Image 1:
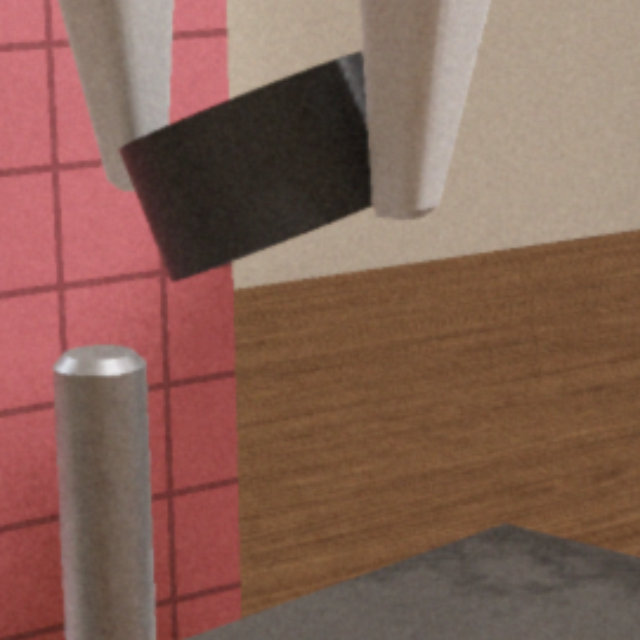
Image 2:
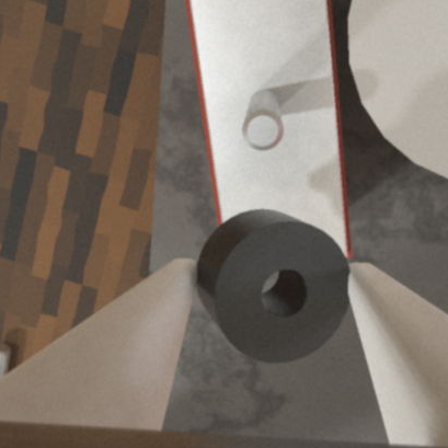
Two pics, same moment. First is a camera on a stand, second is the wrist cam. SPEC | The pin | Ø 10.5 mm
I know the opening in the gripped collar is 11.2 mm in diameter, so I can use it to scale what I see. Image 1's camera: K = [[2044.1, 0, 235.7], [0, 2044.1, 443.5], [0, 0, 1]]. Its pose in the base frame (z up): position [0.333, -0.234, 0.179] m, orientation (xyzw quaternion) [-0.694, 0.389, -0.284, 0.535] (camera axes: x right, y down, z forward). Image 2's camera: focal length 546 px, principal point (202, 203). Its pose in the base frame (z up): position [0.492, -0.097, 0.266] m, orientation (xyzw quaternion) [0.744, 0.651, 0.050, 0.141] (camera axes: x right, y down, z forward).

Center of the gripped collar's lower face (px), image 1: (295, 233)
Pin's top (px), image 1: (99, 352)
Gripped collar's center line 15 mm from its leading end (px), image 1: (250, 118)
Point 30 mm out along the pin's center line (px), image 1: (87, 81)
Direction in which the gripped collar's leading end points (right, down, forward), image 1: [0.37, 0.92, 0.11]
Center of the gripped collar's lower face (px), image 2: (258, 272)
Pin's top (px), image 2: (262, 131)
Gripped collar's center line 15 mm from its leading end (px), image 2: (281, 290)
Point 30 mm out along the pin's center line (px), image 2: (262, 153)
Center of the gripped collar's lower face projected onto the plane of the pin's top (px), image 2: (258, 260)
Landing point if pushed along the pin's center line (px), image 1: (296, 301)

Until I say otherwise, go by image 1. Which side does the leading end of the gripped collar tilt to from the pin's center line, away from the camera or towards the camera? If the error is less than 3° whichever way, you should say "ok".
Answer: Towards

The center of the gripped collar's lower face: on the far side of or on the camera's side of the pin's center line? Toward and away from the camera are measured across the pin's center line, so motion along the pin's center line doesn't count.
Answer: Far side

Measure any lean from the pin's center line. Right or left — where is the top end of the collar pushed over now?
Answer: It is pushed over to the left.

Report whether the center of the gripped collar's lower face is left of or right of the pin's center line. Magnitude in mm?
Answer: Right, 23.4 mm

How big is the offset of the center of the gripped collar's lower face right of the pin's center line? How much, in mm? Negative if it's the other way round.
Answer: +23.4

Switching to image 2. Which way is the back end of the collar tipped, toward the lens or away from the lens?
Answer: Toward the lens

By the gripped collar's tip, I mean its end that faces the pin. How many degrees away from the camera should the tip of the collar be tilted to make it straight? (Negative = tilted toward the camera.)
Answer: -7°
